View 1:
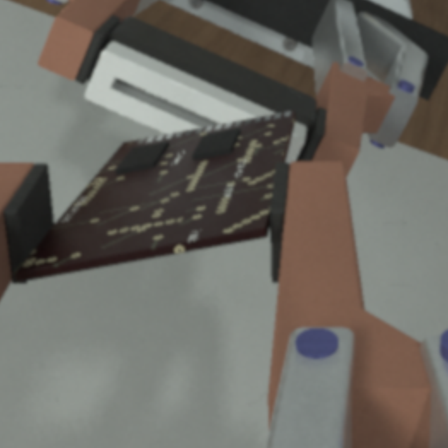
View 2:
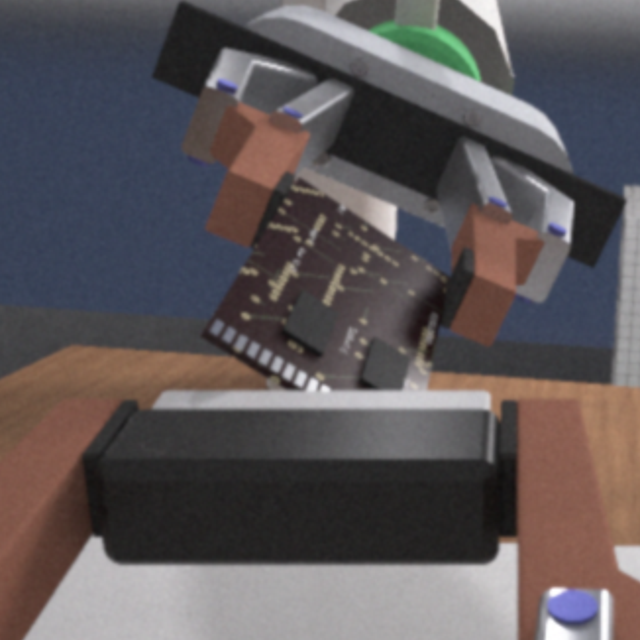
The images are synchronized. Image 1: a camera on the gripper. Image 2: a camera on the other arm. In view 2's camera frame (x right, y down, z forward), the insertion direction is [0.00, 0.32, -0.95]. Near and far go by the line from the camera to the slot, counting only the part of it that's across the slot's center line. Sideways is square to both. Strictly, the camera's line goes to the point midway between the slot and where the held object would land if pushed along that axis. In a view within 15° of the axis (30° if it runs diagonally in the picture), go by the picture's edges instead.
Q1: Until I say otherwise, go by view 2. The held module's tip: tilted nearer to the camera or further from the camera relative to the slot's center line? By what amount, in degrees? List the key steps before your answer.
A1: Tip at (308, 399)
50 mm back along its center line: (363, 257)
If it were straight, that would be at (356, 281)
The difference has a component of 25.6 px nearer to the camera
At about 5.04 px/mm, that's 25.6 / 5.04 = 5.1 mm
Its back end leans asin(5.1 / 50) = 6° that way, so its tip points further from the camera
So: Further, 6 deg
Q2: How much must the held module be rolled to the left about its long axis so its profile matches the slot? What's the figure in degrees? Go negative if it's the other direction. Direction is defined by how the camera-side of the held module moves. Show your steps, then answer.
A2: Across its tip, its midline runs from (201, 333) to (410, 461)
Matched to the slot, that would run from (187, 397) to (430, 400)
So it's rolled about 36° to the right
So: 36
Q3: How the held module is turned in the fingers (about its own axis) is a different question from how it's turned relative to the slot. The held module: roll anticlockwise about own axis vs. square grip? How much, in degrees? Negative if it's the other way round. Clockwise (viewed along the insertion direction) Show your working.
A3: Across its tip, its midline runs from (201, 333) to (410, 461)
Square in the fingers, that would run from (192, 351) to (421, 444)
So it's rolled about 11° anticlockwise
So: 11
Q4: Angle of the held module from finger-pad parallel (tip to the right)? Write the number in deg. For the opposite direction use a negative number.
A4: -1
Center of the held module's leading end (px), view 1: (209, 129)
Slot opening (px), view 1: (194, 119)
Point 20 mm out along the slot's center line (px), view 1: (175, 157)
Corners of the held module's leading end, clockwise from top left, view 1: (123, 141), (294, 109), (296, 117), (125, 149)
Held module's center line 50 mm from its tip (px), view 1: (159, 220)
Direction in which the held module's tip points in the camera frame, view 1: [0.01, -0.18, 0.98]
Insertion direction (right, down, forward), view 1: [0.02, -0.28, 0.96]
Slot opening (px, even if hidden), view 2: (328, 428)
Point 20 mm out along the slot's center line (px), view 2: (348, 368)
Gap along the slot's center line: 5.7 mm
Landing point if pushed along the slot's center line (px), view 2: (301, 417)
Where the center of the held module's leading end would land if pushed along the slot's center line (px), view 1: (214, 119)
